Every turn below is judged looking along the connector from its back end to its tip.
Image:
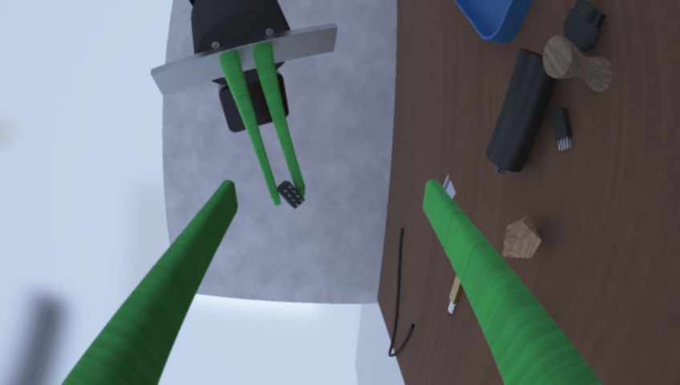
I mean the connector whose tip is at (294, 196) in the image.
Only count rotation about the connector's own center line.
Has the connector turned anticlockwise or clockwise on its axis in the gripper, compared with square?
Clockwise
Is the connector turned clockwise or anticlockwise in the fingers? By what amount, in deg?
24° clockwise
